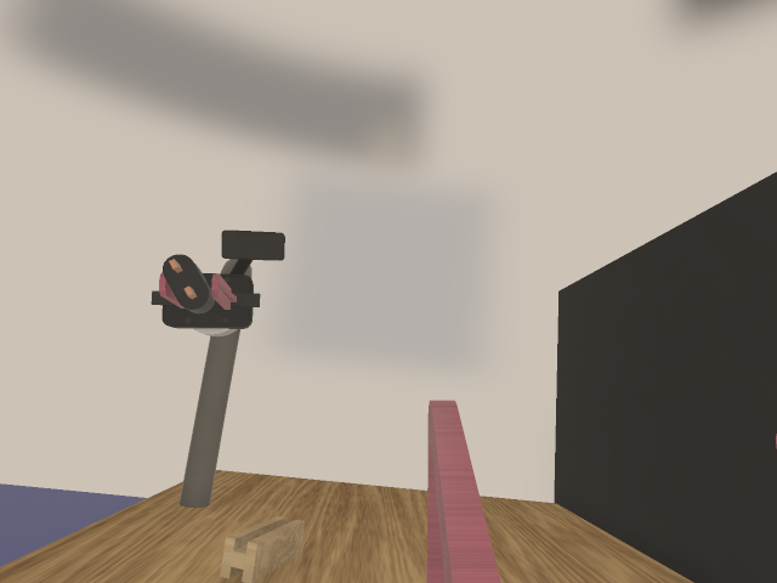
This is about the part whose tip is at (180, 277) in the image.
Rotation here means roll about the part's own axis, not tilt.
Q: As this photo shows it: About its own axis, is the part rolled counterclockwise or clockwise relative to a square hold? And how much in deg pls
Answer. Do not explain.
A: Counterclockwise, 30 deg

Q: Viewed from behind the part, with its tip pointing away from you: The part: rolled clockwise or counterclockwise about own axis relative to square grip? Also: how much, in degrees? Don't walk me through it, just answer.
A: Clockwise, 30 deg

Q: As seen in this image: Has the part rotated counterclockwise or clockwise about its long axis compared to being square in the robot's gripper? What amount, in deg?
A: Counterclockwise, 30 deg

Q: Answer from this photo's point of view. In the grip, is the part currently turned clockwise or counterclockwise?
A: Counterclockwise
